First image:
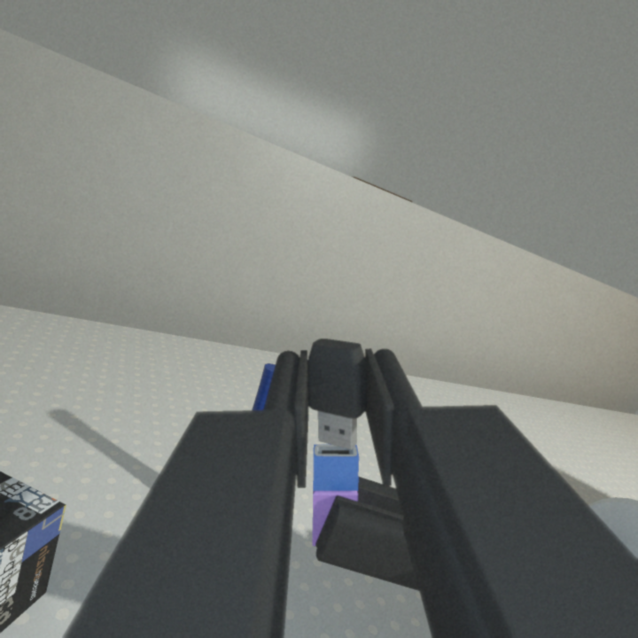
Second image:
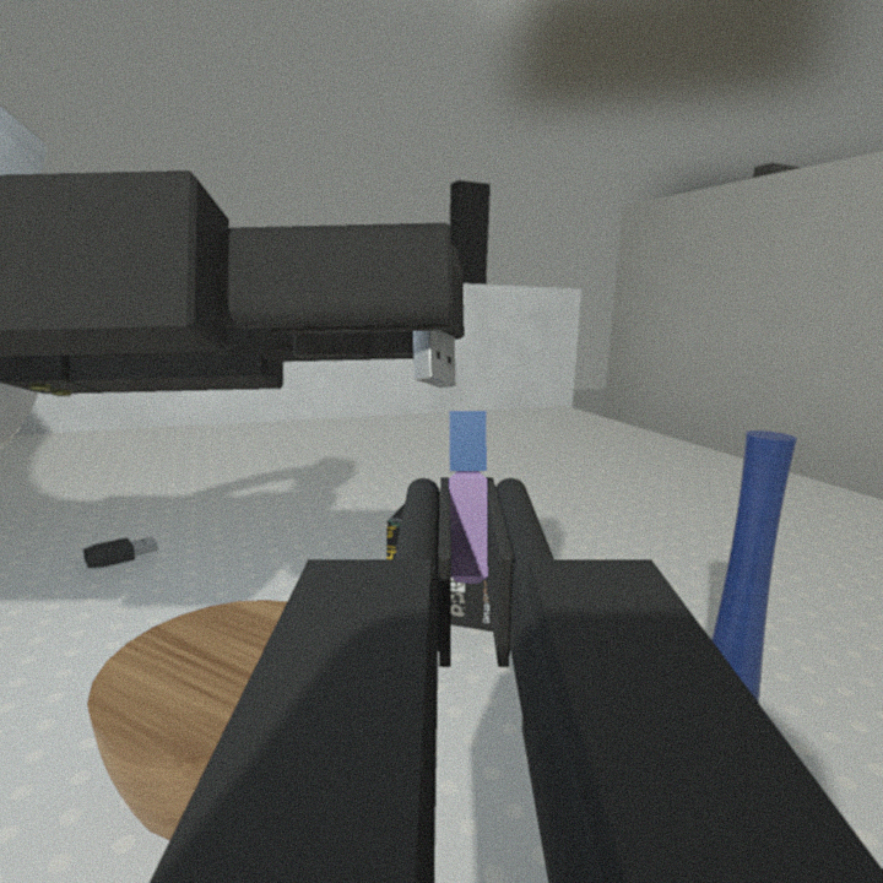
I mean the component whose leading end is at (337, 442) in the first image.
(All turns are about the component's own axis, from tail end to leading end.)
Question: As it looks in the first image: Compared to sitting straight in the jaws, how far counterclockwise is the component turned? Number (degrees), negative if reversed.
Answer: -28

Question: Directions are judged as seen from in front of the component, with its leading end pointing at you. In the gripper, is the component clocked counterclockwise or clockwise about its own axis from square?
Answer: Counterclockwise
